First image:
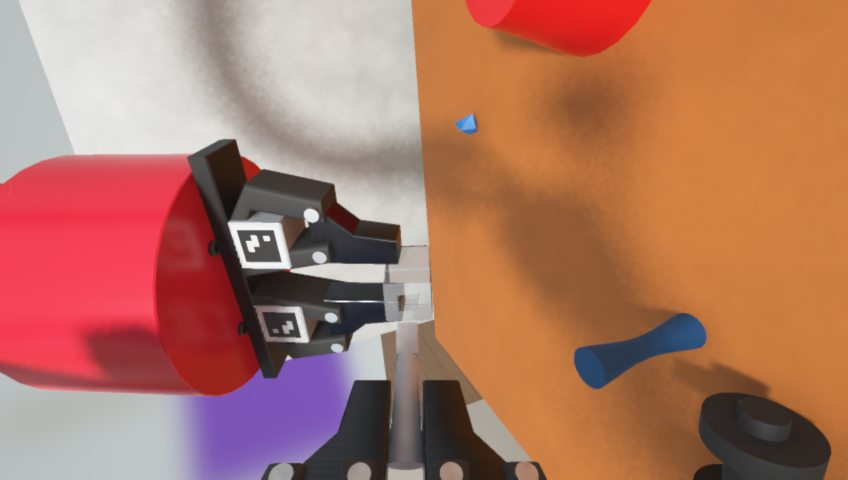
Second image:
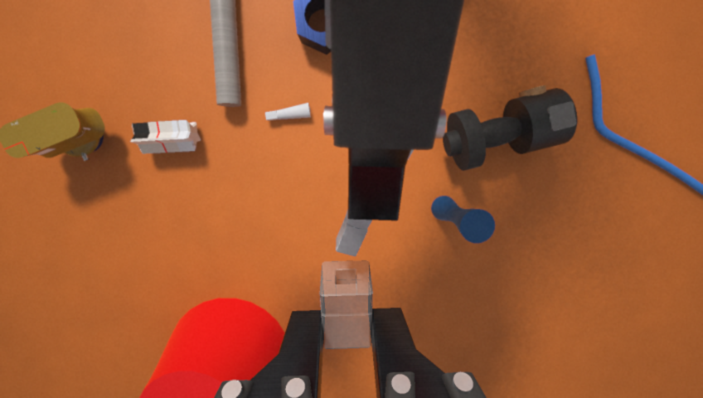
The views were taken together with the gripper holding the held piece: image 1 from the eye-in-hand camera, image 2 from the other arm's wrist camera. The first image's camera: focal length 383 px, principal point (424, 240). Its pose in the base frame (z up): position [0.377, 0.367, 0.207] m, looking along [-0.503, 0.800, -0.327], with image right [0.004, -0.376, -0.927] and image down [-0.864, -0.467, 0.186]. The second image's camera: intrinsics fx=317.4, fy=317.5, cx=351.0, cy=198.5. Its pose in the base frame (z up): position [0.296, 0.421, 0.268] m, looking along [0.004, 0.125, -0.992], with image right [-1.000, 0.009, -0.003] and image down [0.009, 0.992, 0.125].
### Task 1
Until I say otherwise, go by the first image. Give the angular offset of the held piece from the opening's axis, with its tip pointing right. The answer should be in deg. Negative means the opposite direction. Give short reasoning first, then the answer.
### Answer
Tip at (407, 327)
30 mm back along its center line: (406, 440)
If it were straight, that would be at (406, 420)
The difference has a component of 0.0 px right
At about 4.27 px/mm, that's 0.0 / 4.27 = 0.0 mm
Its tail end leans asin(0.0 / 30) = 0° that way
Answer: 0
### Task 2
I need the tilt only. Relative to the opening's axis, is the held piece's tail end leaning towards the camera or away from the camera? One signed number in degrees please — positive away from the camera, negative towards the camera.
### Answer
21
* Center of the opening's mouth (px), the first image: (408, 303)
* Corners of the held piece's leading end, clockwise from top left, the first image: (396, 322), (417, 322), (418, 331), (398, 331)
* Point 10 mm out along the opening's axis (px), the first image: (408, 325)
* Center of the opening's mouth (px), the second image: (345, 276)
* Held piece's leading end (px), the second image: (345, 247)
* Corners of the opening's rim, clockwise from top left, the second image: (335, 269), (355, 269), (356, 283), (335, 283)
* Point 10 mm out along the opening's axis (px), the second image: (345, 249)
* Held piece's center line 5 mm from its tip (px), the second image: (351, 234)
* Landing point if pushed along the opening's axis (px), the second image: (346, 276)
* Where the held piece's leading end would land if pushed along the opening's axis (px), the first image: (408, 303)
